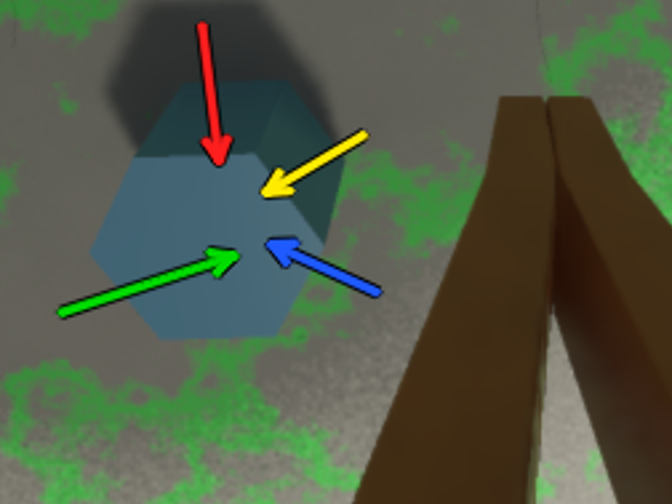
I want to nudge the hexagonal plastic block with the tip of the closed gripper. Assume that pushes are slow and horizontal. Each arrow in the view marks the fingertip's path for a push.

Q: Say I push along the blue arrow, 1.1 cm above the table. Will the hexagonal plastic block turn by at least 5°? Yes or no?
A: Yes
